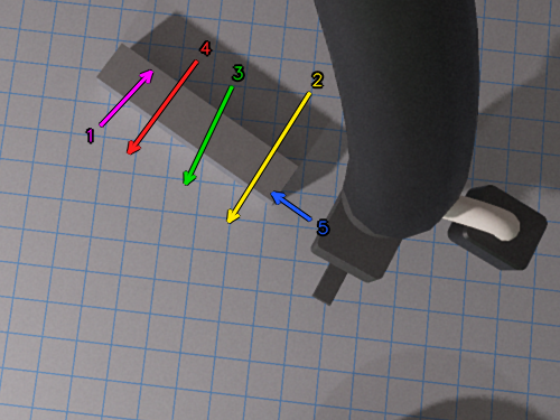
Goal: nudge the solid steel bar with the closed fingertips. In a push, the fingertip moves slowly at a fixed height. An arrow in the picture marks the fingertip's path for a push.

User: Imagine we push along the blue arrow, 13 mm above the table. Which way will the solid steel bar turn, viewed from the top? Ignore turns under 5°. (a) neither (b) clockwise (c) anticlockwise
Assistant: a
